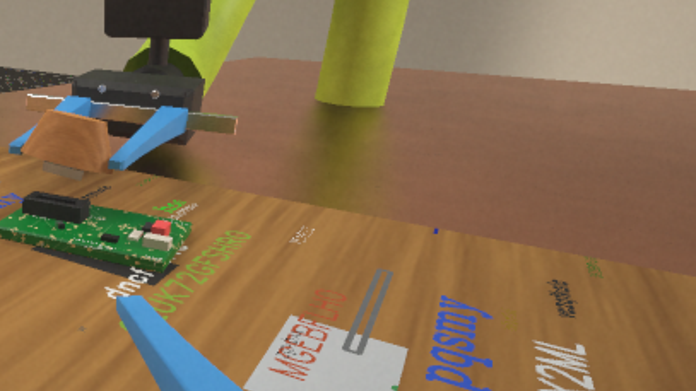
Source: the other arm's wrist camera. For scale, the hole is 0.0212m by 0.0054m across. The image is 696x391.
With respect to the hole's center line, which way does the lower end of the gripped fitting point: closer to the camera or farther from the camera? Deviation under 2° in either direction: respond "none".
closer
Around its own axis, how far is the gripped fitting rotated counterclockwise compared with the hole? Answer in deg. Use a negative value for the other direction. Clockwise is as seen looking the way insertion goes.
7
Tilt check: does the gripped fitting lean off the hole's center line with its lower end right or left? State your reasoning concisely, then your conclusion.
Lower end at (62, 175)
20 mm back along its center line: (72, 135)
If it were straight, that would be at (64, 134)
The difference has a component of 7.3 px right
At about 2.11 px/mm, that's 7.3 / 2.11 = 3.5 mm
Its upper end leans asin(3.5 / 20) = 10° that way, so its lower end points left
Final answer: left
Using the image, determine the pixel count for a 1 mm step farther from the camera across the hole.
0.7
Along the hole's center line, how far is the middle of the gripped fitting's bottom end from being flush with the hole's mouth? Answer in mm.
8.1 mm
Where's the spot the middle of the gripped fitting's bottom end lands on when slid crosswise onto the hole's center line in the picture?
(57, 182)
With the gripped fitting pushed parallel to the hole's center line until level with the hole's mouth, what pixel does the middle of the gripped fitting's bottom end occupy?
(61, 191)
